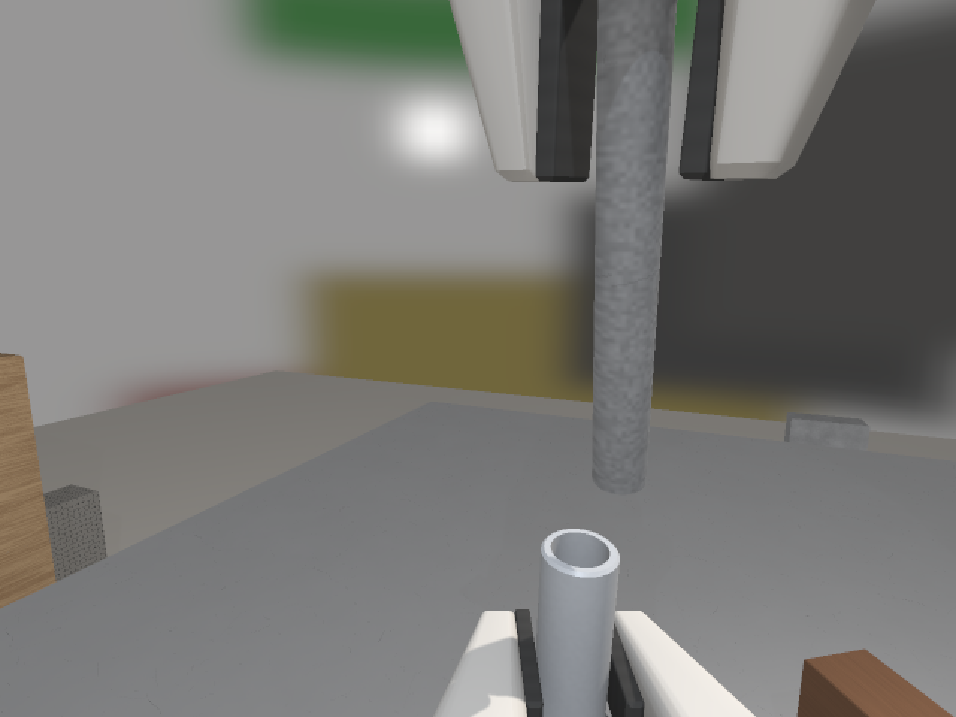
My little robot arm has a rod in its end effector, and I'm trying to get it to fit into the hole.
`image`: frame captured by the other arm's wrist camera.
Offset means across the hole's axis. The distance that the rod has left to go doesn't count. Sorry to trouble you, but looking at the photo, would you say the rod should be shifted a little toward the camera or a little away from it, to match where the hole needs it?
toward
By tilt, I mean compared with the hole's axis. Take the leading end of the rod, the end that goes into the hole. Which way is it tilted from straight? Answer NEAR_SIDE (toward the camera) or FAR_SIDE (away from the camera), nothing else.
FAR_SIDE
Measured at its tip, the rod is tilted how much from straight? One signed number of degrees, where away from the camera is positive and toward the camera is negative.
+10.0°
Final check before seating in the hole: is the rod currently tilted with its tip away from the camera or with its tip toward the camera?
It is tilted with its tip 10.0° away from the camera.
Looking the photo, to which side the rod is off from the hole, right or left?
Right
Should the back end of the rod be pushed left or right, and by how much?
Right, 2.6°
